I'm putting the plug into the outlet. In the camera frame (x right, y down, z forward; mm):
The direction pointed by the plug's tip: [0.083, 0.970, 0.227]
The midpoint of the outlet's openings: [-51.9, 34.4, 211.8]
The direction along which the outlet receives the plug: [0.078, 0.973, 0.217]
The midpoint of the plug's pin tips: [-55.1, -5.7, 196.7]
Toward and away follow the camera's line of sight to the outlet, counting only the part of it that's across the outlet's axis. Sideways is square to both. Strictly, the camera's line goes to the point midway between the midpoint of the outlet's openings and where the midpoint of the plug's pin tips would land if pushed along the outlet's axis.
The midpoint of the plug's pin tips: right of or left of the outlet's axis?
left

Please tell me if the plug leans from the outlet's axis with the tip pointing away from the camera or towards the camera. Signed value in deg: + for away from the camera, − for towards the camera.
1

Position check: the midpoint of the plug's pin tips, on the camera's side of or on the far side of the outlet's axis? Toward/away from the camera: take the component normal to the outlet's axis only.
camera's side
